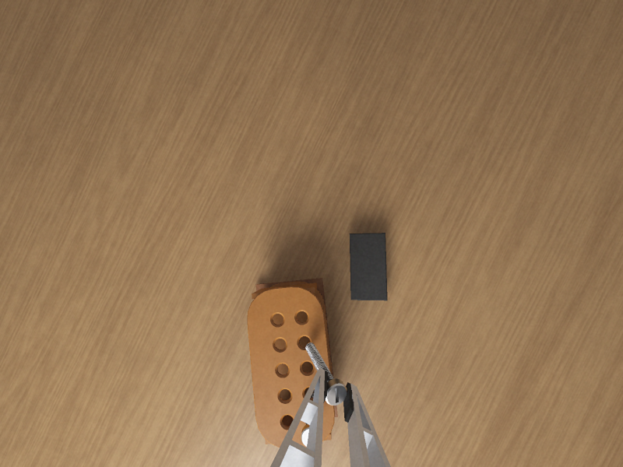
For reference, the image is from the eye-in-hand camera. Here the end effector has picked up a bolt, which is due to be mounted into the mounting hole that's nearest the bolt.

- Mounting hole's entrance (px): [304, 342]
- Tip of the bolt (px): [309, 346]
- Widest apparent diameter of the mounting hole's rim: 12 px
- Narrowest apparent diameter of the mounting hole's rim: 11 px
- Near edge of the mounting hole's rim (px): [305, 336]
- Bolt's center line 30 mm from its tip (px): [330, 383]
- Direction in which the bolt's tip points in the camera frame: [-0.30, -0.12, 0.95]
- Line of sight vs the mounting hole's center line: 19 deg
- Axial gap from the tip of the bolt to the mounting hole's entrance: 2 mm
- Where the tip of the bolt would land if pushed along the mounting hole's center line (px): [310, 345]
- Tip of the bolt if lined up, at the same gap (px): [304, 344]

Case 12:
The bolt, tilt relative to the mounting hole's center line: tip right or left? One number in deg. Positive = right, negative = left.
-23

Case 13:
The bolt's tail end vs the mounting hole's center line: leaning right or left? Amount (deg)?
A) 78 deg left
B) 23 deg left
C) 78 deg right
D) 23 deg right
D

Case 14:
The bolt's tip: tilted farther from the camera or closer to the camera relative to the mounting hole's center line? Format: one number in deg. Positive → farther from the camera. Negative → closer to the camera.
-6
